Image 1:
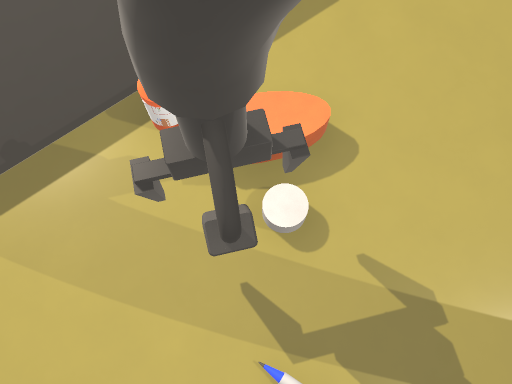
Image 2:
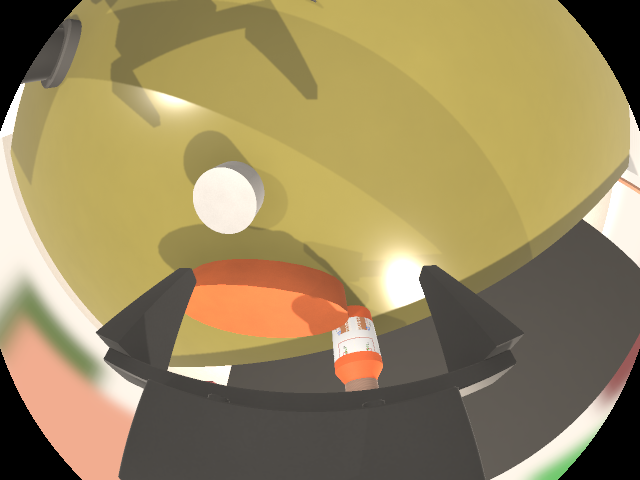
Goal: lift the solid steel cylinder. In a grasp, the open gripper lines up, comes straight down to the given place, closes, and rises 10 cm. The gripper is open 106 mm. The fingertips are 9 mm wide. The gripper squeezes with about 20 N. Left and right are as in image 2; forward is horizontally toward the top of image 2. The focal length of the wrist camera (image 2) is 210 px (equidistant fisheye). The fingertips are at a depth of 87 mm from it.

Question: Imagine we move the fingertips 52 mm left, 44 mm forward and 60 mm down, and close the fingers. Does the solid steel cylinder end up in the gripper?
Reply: No.

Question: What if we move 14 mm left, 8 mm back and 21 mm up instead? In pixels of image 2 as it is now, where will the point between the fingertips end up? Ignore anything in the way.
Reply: (266, 327)

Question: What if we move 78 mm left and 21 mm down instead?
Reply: (176, 249)
